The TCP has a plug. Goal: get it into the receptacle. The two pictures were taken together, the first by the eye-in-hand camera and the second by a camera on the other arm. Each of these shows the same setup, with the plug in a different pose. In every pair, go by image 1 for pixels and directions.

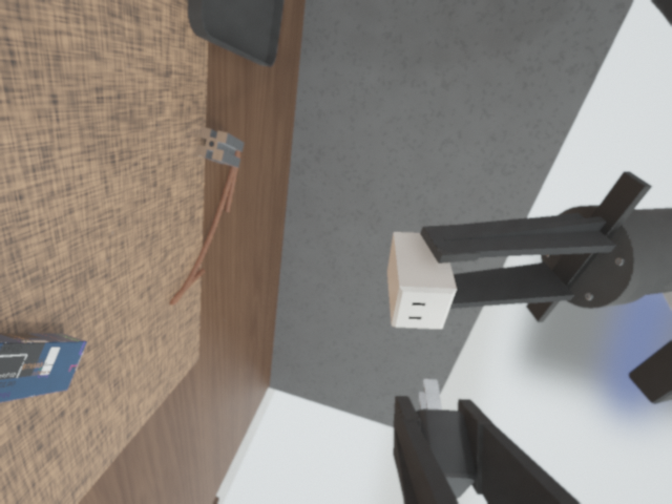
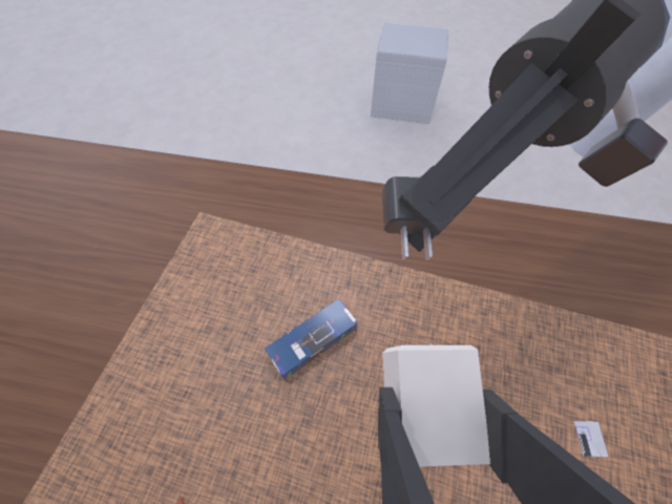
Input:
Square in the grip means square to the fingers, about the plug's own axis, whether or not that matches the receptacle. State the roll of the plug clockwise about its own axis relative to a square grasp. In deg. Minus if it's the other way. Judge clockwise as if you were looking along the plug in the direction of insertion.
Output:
0
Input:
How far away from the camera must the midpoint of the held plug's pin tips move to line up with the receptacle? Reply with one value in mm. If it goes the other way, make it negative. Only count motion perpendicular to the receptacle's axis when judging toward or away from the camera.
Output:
0.0
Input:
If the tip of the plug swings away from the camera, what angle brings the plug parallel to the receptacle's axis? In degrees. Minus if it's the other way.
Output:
0
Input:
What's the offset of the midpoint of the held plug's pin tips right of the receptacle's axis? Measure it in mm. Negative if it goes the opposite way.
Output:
0.0
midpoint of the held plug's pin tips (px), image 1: (427, 386)
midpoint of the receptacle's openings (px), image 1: (416, 311)

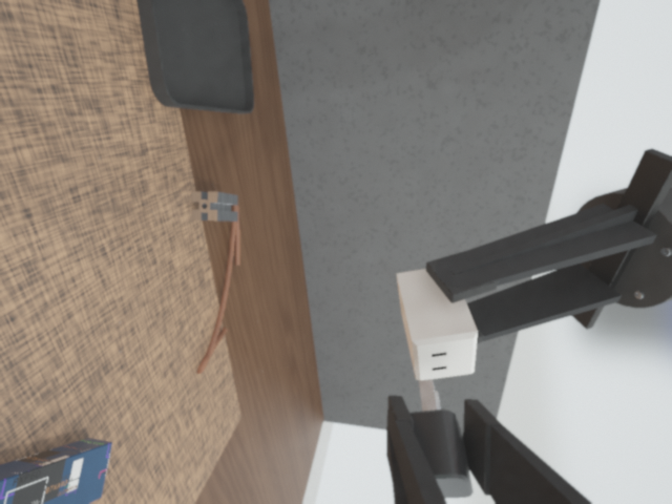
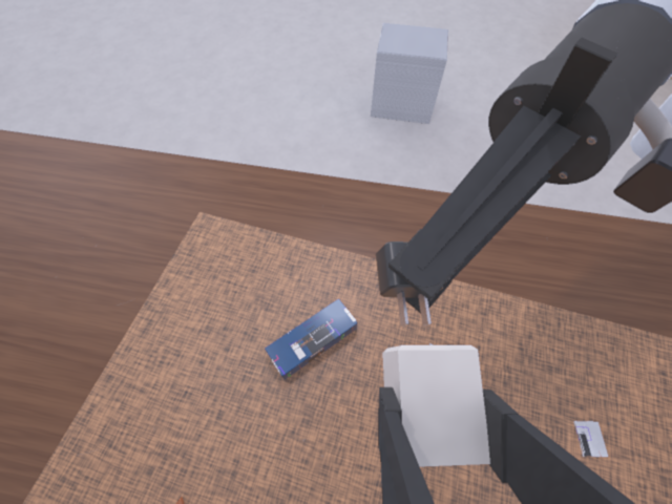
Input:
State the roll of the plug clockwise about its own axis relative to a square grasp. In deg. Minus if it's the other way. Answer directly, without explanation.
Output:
-22
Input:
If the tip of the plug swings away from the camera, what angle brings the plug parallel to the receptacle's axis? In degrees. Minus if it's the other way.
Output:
2
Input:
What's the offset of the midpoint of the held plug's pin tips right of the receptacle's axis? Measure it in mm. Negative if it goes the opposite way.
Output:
-8.0
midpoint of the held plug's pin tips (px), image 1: (428, 386)
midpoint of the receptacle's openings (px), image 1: (439, 361)

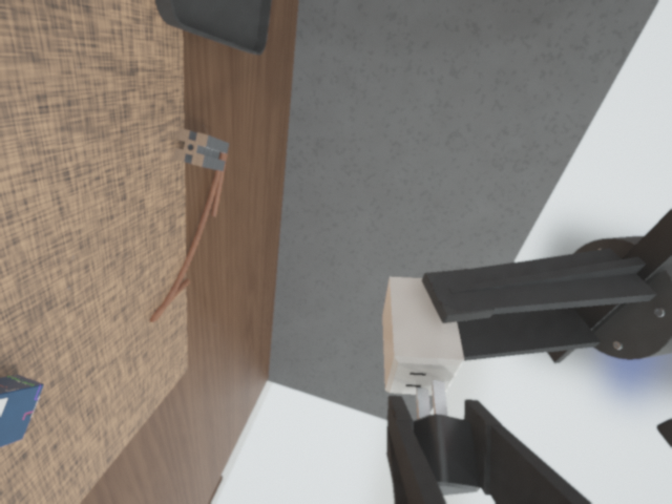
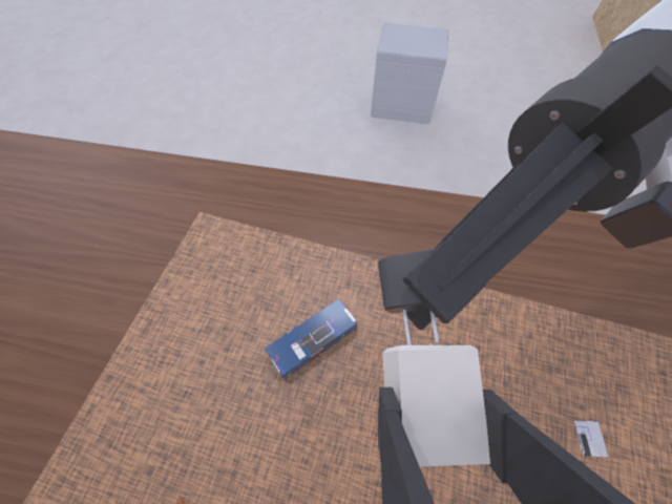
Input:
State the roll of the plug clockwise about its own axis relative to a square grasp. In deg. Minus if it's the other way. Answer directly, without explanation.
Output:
23
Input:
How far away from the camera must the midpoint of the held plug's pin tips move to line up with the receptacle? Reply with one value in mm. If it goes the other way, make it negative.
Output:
-3.8
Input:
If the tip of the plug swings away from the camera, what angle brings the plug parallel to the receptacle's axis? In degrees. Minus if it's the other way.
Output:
5
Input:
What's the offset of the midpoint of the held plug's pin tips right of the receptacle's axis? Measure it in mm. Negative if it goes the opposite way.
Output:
6.3
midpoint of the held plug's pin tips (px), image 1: (429, 384)
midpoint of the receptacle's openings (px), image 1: (415, 380)

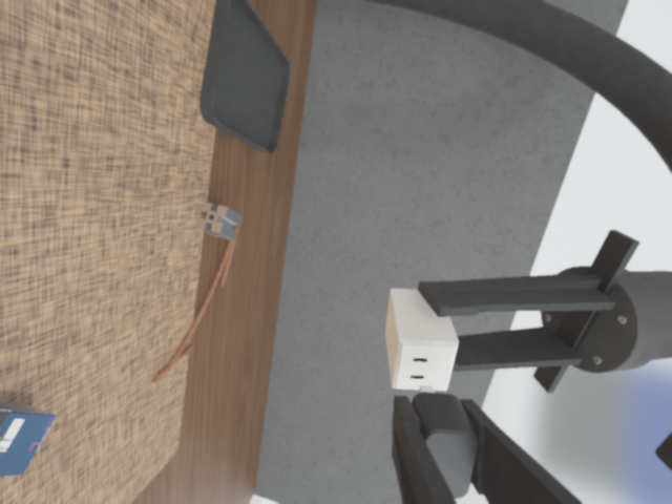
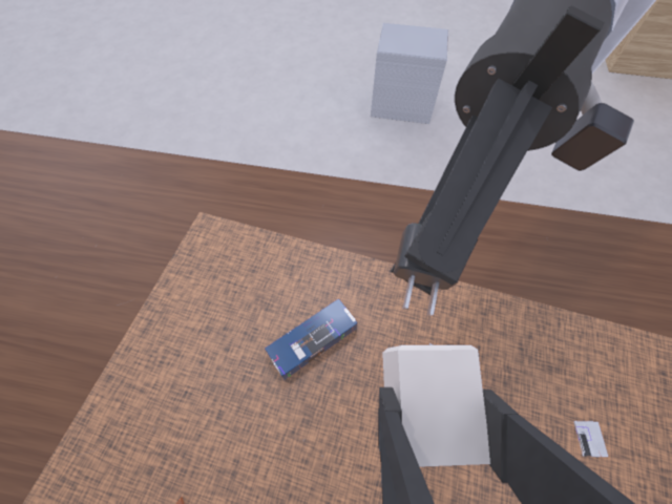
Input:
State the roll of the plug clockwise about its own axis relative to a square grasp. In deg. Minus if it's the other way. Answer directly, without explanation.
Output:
3
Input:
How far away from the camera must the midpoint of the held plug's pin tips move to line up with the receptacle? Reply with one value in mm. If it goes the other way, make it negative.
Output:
-1.9
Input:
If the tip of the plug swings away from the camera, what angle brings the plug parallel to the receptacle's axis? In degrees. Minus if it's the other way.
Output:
-15
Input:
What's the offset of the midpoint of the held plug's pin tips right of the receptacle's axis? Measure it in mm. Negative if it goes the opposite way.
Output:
-0.5
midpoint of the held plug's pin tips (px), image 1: (423, 397)
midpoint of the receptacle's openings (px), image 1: (418, 368)

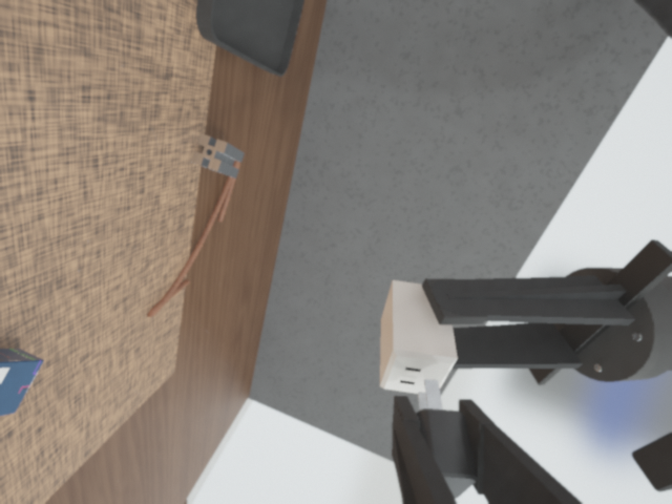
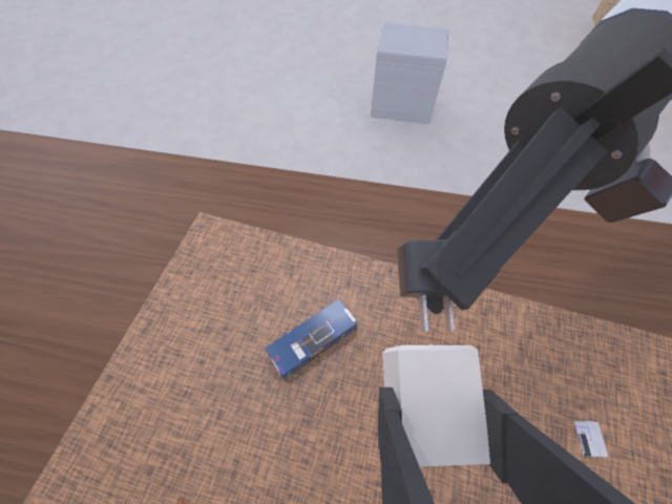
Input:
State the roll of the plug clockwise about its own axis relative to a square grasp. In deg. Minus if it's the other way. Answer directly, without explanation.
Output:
4
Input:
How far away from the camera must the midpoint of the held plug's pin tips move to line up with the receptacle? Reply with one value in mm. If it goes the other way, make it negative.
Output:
2.8
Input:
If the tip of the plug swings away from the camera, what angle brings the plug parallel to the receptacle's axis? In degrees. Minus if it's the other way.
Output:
2
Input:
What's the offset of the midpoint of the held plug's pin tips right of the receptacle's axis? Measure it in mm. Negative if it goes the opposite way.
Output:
8.0
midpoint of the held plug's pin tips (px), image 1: (427, 386)
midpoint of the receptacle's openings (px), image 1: (410, 376)

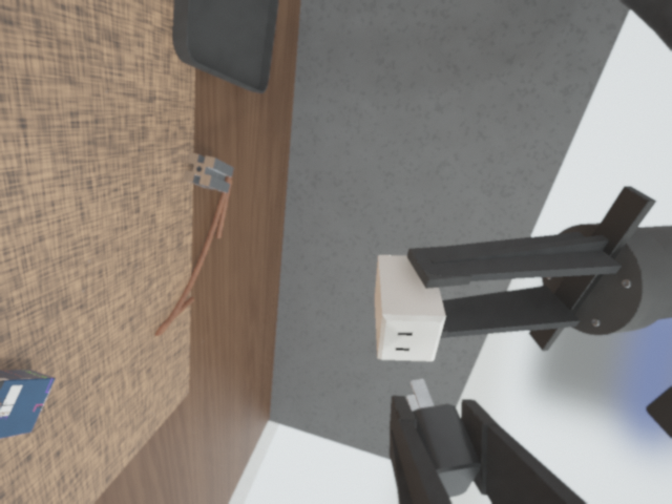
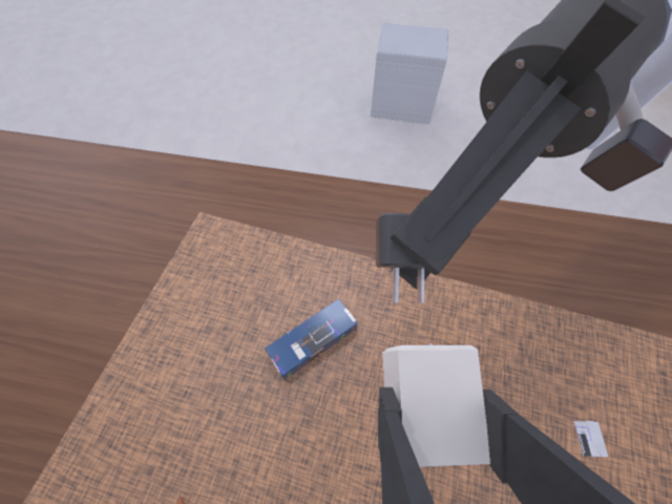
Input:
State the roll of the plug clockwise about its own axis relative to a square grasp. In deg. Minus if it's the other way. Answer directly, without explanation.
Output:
0
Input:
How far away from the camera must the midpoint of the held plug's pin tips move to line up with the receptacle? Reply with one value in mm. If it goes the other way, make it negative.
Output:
-8.2
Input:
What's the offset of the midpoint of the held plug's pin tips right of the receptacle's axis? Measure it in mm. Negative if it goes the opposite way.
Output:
2.5
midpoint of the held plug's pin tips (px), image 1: (414, 387)
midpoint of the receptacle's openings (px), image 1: (403, 341)
